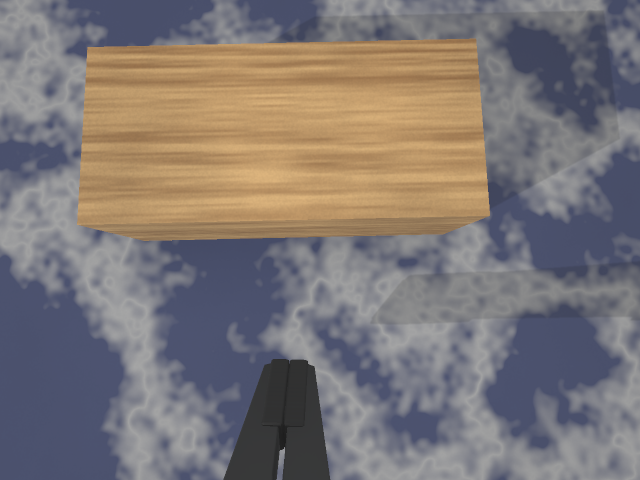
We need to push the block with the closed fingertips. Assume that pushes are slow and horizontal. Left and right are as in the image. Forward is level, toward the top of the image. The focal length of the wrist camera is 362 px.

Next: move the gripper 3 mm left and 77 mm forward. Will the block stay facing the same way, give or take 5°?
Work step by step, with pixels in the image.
The push goes from (290, 372) to (285, 161).
In the image, it goes mostly up.
The center of mass is at (288, 152).
The push's line passes through the center of mass.
Pushing up, through the center of mass, slides it with almost no turn.
Answer: Yes

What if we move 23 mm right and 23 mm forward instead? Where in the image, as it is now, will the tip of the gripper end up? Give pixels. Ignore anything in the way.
(354, 307)
